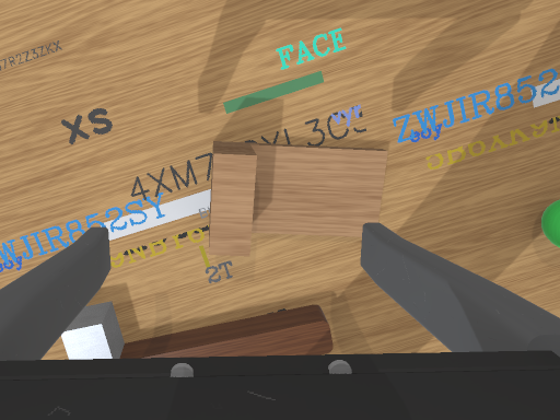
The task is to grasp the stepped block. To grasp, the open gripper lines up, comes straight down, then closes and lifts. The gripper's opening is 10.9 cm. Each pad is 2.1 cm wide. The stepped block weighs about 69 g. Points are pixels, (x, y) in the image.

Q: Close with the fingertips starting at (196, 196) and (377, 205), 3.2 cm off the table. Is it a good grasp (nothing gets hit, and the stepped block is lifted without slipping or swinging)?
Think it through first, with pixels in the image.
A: Way in: clear.
The fingers overlap it by 1.5 cm from their tips.
Width at the pads: 2.3 cm
Once gripped, the pads press on it head-on.
Weight: about 69 g
Center of mass: (266, 193), 2.4 cm horizontally from the middle of where it's gripped
The pads can hold that.
Answer: Yes
